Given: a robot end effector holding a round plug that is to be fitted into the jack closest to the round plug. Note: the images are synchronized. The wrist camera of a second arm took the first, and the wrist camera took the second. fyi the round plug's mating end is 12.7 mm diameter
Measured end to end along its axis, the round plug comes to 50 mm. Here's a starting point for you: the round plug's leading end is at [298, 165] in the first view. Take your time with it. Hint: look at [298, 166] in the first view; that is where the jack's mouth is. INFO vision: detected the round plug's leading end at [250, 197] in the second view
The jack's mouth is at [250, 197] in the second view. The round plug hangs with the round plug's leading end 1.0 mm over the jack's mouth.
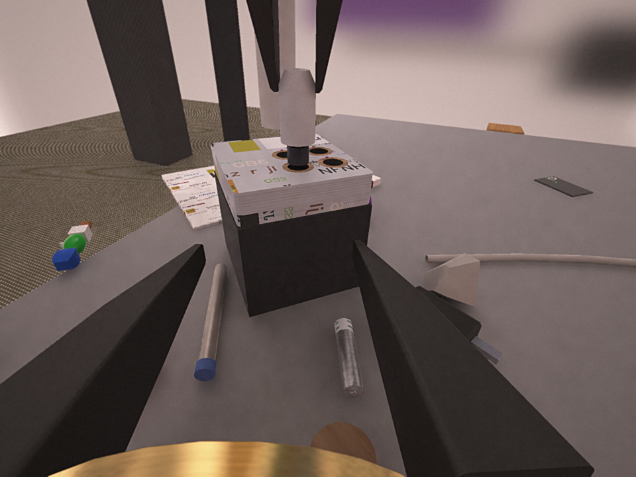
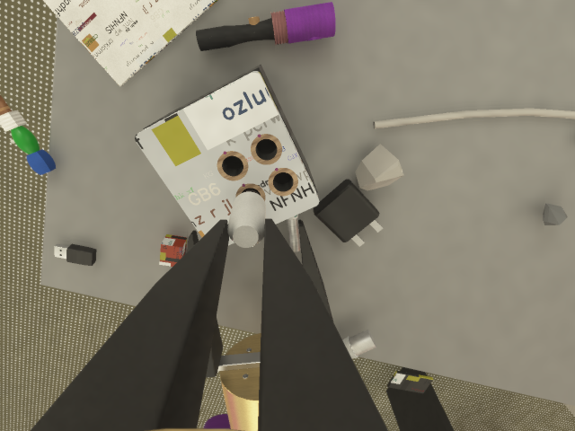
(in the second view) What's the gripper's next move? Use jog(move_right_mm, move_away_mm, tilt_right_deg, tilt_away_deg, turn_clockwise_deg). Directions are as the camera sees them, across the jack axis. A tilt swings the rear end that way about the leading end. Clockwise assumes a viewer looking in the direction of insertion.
jog(0.0, 0.0, 0, 0, 0)
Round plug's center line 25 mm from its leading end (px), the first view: [297, 121]
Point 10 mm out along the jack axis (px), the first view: [298, 150]
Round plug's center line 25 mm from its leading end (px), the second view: [248, 214]
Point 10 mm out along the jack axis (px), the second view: [249, 203]
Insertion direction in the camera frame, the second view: [-0.05, -0.43, 0.90]
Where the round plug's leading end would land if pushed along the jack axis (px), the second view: [250, 197]
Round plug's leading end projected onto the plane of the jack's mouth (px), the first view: [298, 166]
